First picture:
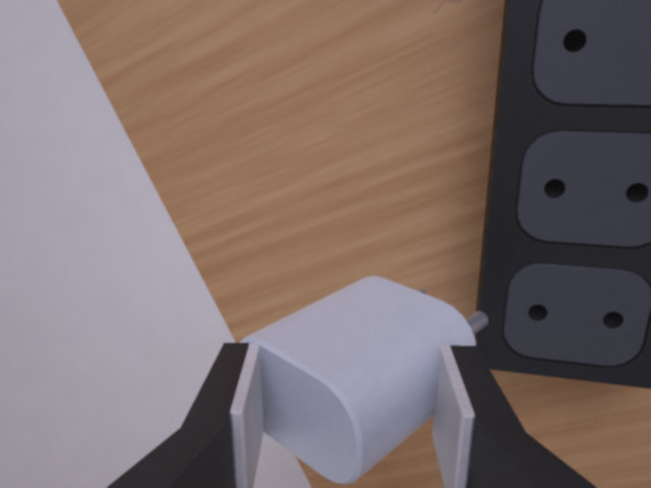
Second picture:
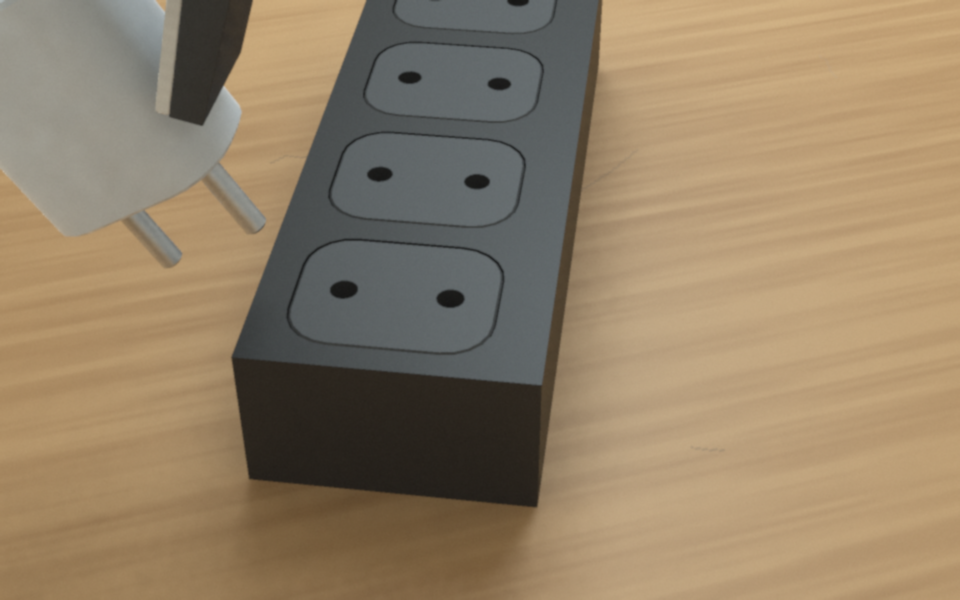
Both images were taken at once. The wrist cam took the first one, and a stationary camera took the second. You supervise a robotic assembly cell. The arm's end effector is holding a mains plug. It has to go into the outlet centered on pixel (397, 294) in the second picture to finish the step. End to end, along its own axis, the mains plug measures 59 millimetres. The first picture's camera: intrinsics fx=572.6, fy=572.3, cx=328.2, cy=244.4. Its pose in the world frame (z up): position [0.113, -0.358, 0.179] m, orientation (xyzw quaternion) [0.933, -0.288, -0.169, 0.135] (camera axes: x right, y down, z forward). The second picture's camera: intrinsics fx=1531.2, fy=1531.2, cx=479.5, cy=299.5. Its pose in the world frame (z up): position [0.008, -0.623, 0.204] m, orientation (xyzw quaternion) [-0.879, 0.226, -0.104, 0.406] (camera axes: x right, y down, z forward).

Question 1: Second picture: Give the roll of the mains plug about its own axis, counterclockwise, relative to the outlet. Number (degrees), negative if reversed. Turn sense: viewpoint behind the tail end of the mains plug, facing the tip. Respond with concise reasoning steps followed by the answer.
Across its tip, its midline runs from [165, 265] to [266, 223]
Matched to the outlet, that would run from [165, 265] to [267, 223]
So it's rolled about 1° clockwise
So: -1
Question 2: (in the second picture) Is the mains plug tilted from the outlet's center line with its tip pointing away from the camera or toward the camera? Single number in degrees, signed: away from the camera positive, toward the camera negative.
-7
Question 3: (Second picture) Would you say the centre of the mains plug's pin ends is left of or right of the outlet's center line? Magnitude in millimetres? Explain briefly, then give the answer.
Tip at [215, 244], outlet at [397, 294]
Gap along the axis ≈ 5.9 mm
Pushed straight in, it lands at [218, 270]
Its miss has a component of 175.0 px left
Scale that way ≈ 5.67 px/mm
Offset = 175.0 / 5.67 = 30.9 mm
So: left, 30.9 mm
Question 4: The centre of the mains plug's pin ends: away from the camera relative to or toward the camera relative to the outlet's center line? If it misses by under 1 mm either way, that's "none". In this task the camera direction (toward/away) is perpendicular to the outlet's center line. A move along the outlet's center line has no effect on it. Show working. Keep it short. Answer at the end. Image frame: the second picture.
The second picture: tip at [215, 244], outlet at [397, 294]
The first picture: tip at [450, 306], outlet at [574, 316]
Let g be the gap along the axis, d the offset away from the second picture's camera, and s the offset to the right in the second picture
s ≈ -30.9 mm
In the second picture it looks 10.2 mm out along the axis: 0.76 g + 0.64 d + 0.05 s = 10.2
In the first picture it looks -10.4 mm out along the axis: 0.47 g - 0.87 d + 0.11 s = -10.4
Solving: g = 6.0 mm, d = 11.3 mm
So: away
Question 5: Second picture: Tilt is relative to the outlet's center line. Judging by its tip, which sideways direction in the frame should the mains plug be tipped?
Left
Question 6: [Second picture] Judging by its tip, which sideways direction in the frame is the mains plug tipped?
Right
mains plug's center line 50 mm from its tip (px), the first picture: [320, 390]
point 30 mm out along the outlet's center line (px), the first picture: [595, 378]
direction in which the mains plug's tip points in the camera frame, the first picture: [0.70, -0.29, 0.65]
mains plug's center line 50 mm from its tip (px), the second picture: [25, 26]
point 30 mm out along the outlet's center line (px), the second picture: [390, 153]
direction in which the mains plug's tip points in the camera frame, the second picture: [0.51, 0.68, 0.53]
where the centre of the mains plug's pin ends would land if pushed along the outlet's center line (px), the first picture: [451, 296]
